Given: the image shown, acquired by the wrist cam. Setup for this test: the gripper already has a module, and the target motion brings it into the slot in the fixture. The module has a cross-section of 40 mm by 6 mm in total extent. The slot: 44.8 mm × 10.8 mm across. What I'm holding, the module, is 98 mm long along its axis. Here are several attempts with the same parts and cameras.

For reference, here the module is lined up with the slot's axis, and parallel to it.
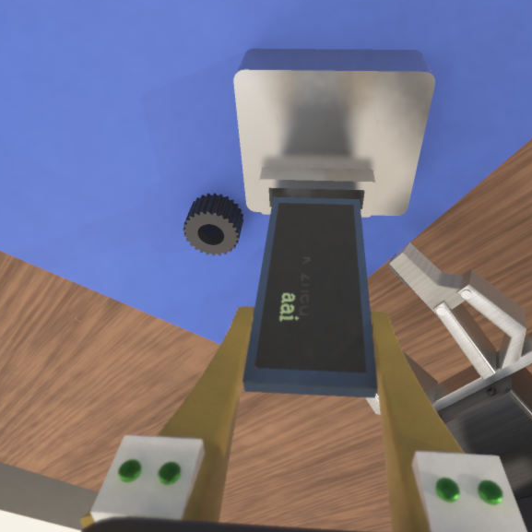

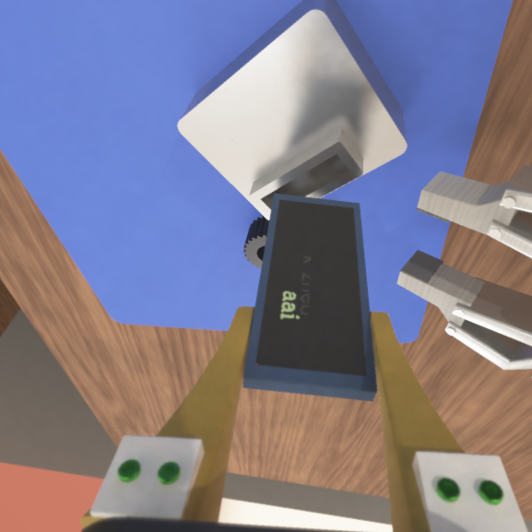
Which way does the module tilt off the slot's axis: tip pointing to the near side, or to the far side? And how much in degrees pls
Far side, 4.7 deg

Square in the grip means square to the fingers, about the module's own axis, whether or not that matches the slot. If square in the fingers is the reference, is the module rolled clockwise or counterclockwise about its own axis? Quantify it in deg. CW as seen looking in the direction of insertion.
Clockwise, 6.0 deg

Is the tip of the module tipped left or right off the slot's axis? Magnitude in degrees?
Left, 3.2 deg

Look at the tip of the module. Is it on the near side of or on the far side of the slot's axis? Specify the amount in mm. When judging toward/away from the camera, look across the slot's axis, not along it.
Far side, 5.4 mm

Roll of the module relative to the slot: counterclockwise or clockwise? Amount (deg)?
Clockwise, 43.5 deg

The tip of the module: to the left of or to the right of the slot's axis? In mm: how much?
Right, 7.1 mm
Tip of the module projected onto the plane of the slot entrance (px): (316, 197)
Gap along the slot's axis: 4.2 mm

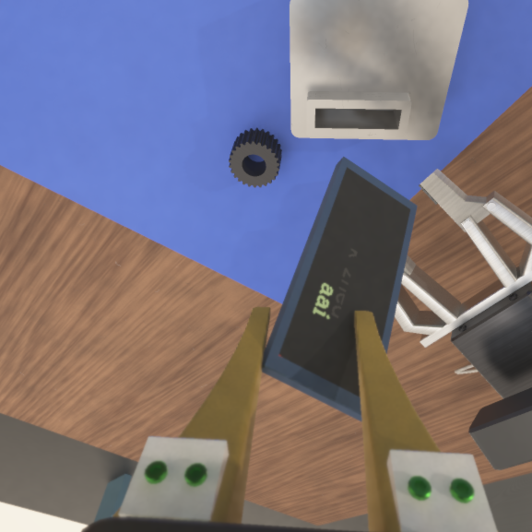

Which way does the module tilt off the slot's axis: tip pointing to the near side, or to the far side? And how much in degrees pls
Near side, 7.4 deg

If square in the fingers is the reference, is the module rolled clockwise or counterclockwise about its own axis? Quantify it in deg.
Clockwise, 28.6 deg

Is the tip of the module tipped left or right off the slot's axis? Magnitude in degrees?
Right, 16.7 deg

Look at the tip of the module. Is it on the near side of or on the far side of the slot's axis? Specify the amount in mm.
Far side, 5.9 mm

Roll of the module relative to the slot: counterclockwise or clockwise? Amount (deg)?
Clockwise, 30.1 deg

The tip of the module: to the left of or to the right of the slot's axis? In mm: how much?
Right, 5.1 mm
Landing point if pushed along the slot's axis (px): (368, 127)
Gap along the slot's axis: 56.7 mm

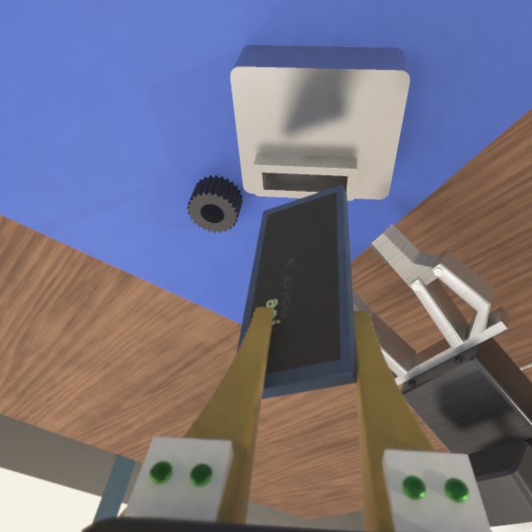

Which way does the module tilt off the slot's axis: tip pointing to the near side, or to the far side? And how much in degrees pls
Far side, 2.9 deg

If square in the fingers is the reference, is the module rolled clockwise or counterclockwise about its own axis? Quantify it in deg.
Counterclockwise, 23.3 deg

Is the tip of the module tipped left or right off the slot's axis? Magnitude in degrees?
Left, 1.7 deg

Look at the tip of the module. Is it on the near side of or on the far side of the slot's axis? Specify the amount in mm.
Near side, 8.0 mm

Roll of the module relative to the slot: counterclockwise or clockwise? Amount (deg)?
Counterclockwise, 23.3 deg

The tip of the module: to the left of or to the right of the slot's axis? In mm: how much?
Right, 1.0 mm
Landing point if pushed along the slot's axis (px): (308, 170)
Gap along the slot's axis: 27.4 mm

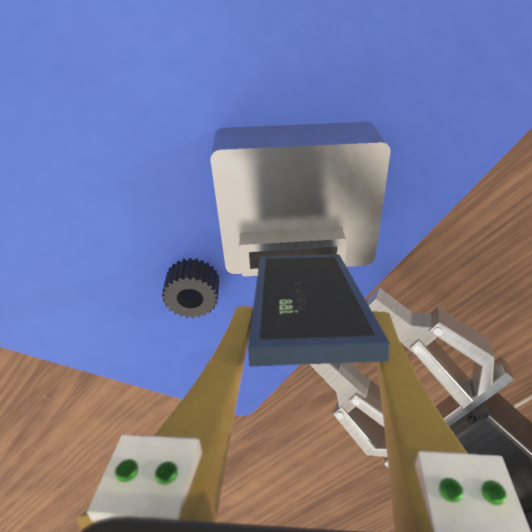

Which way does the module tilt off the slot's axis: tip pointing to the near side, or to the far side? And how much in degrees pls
Far side, 21.1 deg

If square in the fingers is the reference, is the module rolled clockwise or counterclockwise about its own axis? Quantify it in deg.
Counterclockwise, 2.2 deg

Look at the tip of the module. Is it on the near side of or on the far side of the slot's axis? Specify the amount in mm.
Far side, 1.0 mm

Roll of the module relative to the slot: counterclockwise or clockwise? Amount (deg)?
Clockwise, 0.9 deg

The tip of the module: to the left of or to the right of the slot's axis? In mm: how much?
Right, 2.9 mm
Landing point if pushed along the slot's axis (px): (299, 258)
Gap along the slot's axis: 2.0 mm

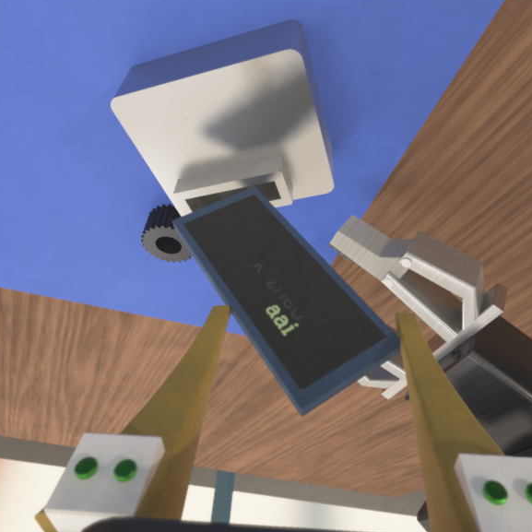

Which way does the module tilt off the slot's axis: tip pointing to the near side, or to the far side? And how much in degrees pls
Far side, 12.1 deg

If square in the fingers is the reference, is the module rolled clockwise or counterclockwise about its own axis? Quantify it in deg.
Counterclockwise, 0.3 deg

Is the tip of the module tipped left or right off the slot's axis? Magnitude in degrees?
Left, 32.7 deg

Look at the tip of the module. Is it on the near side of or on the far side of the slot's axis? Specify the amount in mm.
Near side, 4.4 mm

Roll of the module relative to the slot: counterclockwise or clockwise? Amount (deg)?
Clockwise, 14.6 deg

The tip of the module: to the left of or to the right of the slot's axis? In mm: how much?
Left, 6.8 mm
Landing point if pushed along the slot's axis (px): (219, 188)
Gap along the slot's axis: 12.7 mm

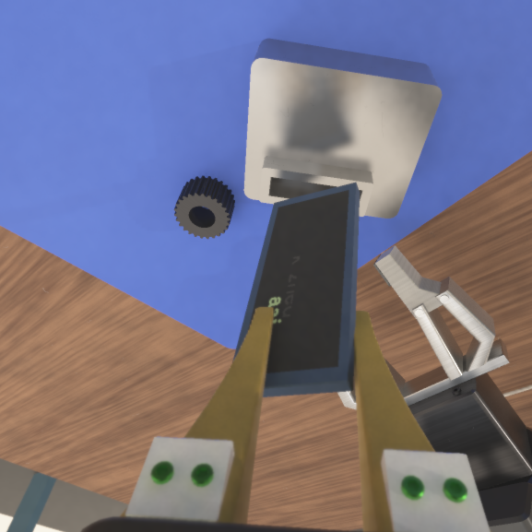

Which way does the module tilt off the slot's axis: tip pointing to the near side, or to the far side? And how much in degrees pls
Near side, 2.8 deg

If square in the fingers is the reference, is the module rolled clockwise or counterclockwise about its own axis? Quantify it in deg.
Counterclockwise, 21.2 deg

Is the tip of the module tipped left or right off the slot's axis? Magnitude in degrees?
Right, 3.9 deg

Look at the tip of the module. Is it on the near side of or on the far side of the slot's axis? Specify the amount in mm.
Near side, 4.6 mm

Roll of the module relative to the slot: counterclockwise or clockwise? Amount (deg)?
Counterclockwise, 29.0 deg

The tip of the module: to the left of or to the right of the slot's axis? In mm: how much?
Right, 0.4 mm
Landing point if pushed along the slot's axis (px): (316, 184)
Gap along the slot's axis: 10.6 mm

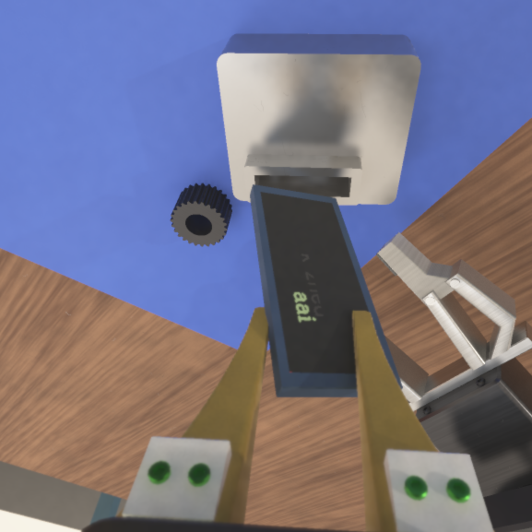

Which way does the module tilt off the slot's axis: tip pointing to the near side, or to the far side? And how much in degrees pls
Near side, 2.9 deg

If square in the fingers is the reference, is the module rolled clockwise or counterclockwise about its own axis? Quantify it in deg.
Clockwise, 18.0 deg

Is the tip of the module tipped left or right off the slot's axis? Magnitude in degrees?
Left, 12.2 deg

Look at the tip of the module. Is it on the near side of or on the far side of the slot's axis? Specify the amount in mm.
Far side, 1.6 mm

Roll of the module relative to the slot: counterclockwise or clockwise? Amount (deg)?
Clockwise, 17.6 deg

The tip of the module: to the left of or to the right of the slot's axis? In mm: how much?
Left, 3.7 mm
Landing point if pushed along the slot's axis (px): (294, 188)
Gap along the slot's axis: 6.5 mm
